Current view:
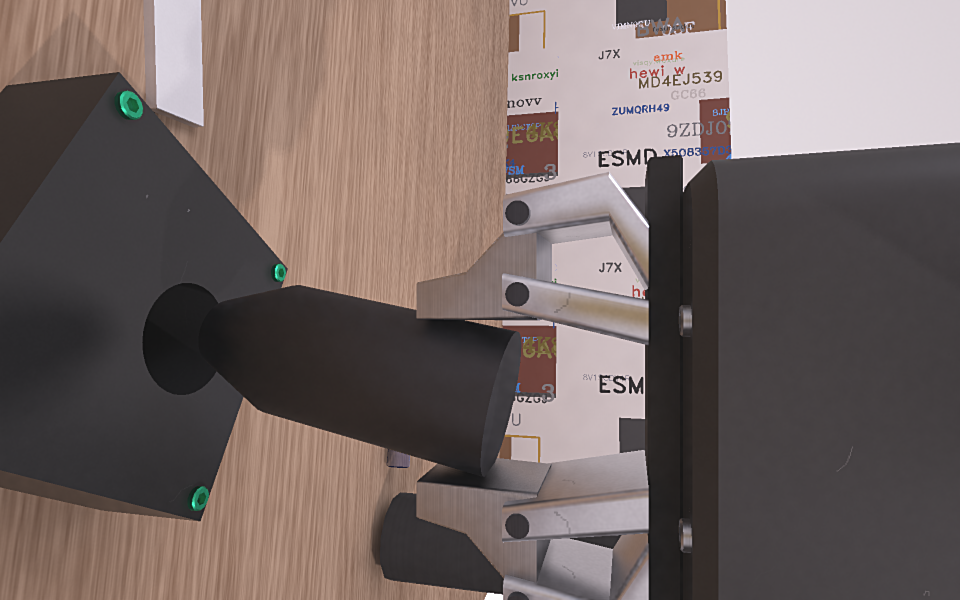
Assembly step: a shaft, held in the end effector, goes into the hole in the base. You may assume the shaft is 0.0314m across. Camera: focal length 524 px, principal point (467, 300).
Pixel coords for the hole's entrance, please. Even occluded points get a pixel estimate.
(188, 338)

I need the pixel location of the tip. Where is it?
(223, 332)

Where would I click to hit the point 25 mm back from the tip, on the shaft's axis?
(310, 354)

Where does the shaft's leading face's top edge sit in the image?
(231, 300)

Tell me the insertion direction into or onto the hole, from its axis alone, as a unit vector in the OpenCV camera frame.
[-0.97, 0.00, 0.23]

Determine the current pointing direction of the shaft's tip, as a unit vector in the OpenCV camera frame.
[-0.95, -0.19, 0.26]

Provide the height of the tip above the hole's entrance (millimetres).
21.6 mm

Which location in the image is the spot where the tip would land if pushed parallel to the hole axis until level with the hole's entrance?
(151, 331)

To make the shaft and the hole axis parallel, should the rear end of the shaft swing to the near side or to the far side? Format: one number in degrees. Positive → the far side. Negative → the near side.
1.5

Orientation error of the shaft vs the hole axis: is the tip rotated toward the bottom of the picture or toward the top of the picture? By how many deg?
Up, 11.2°

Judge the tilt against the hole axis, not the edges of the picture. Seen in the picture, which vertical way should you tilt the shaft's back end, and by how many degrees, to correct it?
Up, 11.2°

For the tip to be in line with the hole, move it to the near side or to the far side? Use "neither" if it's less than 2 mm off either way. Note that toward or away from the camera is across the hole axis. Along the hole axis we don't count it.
Far side

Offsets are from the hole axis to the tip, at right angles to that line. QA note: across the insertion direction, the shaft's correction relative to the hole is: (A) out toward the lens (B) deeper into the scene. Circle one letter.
B

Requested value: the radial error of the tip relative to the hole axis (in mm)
13.2 mm
